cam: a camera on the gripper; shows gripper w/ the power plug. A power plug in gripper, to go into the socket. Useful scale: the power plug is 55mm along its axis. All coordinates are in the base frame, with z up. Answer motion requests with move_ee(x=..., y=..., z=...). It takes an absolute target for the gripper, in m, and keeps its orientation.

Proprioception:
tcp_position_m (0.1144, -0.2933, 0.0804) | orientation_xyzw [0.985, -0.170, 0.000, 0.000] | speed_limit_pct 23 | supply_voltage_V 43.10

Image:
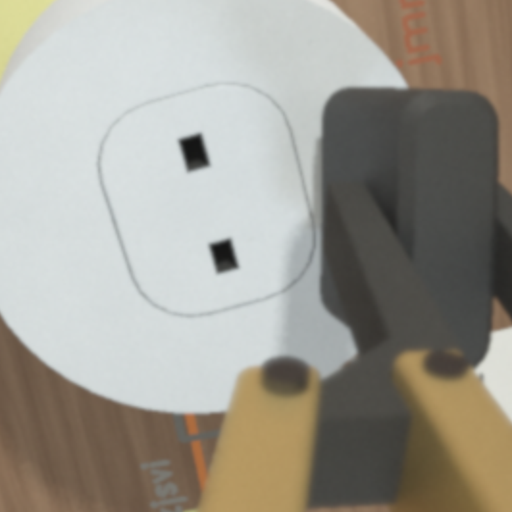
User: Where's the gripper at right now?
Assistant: (0.1144, -0.2933, 0.0804)
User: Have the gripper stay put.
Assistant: move_ee(x=0.1144, y=-0.2933, z=0.0804)
